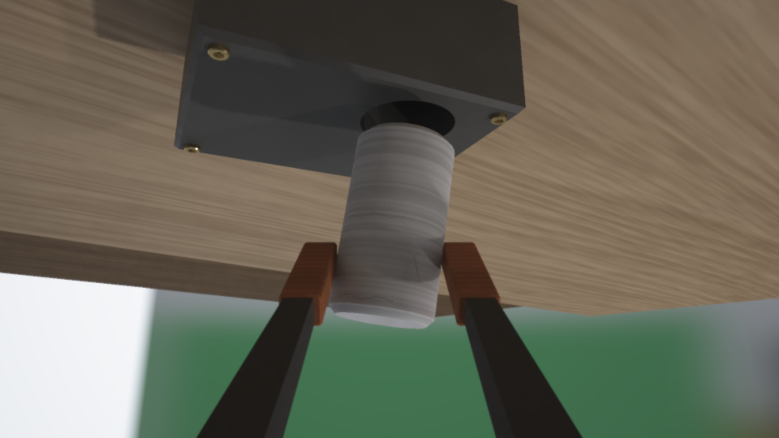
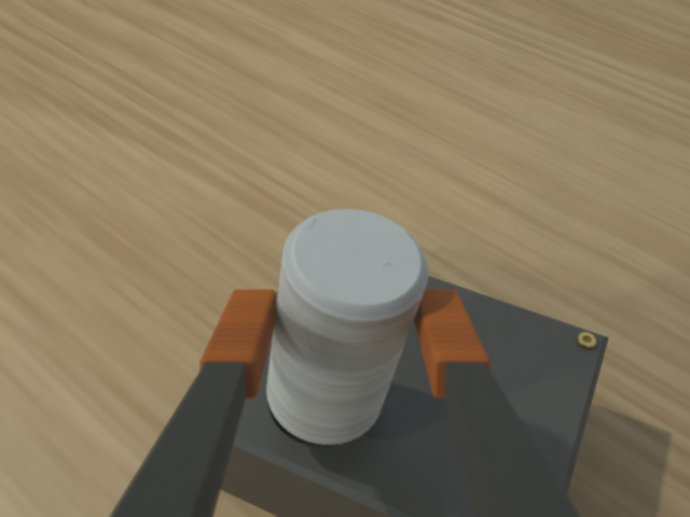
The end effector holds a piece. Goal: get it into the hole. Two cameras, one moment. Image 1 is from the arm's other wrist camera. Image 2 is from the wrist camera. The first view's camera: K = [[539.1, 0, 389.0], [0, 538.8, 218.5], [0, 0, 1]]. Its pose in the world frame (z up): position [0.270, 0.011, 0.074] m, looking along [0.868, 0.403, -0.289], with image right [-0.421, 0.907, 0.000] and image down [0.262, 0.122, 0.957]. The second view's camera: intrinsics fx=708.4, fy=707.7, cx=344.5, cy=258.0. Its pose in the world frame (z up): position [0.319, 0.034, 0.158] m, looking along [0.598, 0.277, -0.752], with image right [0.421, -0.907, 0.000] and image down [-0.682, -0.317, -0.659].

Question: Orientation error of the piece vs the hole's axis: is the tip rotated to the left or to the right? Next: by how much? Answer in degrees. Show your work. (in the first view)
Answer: Tip at (406, 142)
50 mm back along its center line: (380, 317)
If it were straight, that would be at (408, 319)
The difference has a component of 27.9 px to the left
At about 3.85 px/mm, that's 27.9 / 3.85 = 7.2 mm
Its back end leans asin(7.2 / 50) = 8° that way, so its tip points to the right
Answer: Right, 8°

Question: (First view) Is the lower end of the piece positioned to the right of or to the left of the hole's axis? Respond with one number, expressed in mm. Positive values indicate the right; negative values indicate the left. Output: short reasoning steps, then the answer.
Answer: Tip at (406, 142), hole at (407, 124)
Gap along the axis ≈ 8.1 mm
Pushed straight in, it lands at (406, 116)
Its miss has a component of 0.9 px to the left
Scale that way ≈ 3.4 px/mm
Offset = 0.9 / 3.4 = 0.3 mm
Answer: -0.3

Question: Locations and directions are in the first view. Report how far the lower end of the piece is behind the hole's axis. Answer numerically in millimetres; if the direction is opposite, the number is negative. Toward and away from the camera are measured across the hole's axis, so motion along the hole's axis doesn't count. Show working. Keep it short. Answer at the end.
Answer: The first view: tip at (406, 142), hole at (407, 124)
The second view: tip at (324, 394), hole at (323, 395)
Let g be the gap along the axis, d the offset away from the first view's camera, and s the offset to the right in the first view
s ≈ -0.3 mm
In the first view it looks 5.1 mm out along the axis: 0.89 g + 0.45 d = 5.1
In the second view it looks 0.1 mm out along the axis: 0.5 g + 0.86 d + 0.02 s = 0.1
Solving: g = 8.0 mm, d = -4.5 mm
Answer: -4.5
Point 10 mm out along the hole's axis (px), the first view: (407, 155)
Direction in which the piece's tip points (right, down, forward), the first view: [0.14, -0.95, 0.28]
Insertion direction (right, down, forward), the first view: [0.00, -0.96, 0.29]
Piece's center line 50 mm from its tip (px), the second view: (357, 257)
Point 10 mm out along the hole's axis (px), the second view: (322, 374)
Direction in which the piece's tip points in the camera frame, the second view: [-0.14, 0.66, 0.74]
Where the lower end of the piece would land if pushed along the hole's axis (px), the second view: (325, 411)

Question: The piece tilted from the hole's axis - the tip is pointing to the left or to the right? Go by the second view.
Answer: Left

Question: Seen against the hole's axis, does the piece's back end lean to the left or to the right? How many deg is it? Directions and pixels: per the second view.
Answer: Right, 8°

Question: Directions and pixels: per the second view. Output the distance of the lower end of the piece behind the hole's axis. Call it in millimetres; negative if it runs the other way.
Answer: -4.6

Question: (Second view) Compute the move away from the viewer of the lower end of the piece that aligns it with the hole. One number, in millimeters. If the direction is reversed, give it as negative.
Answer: 4.6
